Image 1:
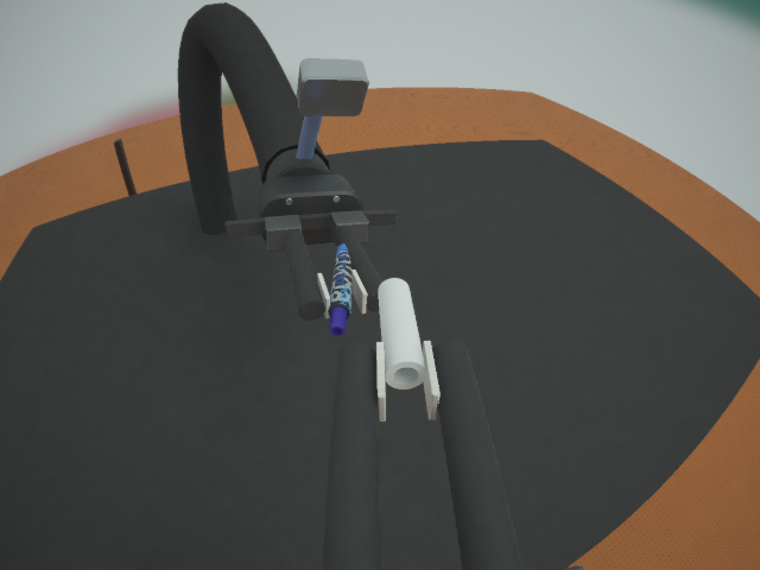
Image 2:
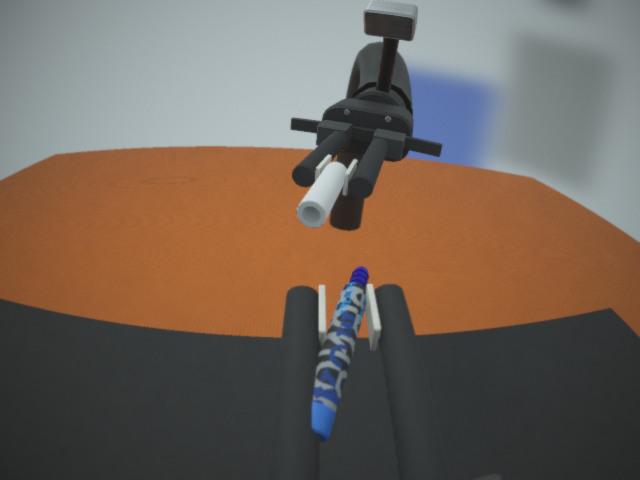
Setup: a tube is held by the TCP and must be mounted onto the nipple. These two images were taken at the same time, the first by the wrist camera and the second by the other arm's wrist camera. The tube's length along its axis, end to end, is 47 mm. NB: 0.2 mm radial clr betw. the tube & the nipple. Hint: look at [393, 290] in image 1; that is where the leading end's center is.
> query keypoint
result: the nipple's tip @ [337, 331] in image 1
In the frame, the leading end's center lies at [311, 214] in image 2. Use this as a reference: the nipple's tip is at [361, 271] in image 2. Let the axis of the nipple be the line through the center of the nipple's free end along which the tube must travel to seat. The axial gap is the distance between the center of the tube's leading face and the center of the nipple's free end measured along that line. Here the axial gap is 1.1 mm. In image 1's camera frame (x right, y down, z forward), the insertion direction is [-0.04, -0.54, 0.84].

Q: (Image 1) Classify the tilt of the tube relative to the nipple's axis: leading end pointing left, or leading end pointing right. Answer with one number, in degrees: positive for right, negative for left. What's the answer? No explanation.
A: -1
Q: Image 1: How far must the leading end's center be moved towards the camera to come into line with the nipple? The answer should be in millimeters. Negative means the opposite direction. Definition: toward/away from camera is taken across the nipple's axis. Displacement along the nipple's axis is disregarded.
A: -23.7
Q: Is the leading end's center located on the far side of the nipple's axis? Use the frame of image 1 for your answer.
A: No
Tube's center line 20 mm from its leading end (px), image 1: [398, 321]
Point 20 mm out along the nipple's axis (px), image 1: [334, 363]
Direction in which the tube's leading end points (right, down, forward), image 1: [-0.07, -0.54, 0.84]
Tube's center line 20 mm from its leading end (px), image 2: [323, 194]
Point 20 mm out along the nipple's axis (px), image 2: [368, 246]
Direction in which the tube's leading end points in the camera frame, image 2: [-0.25, 0.54, -0.80]
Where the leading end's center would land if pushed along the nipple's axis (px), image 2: [310, 216]
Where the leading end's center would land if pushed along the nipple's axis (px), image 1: [393, 289]
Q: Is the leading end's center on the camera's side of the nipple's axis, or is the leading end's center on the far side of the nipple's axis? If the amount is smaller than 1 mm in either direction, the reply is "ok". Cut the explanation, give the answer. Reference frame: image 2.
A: Camera's side
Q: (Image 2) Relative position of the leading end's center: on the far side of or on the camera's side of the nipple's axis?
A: Camera's side
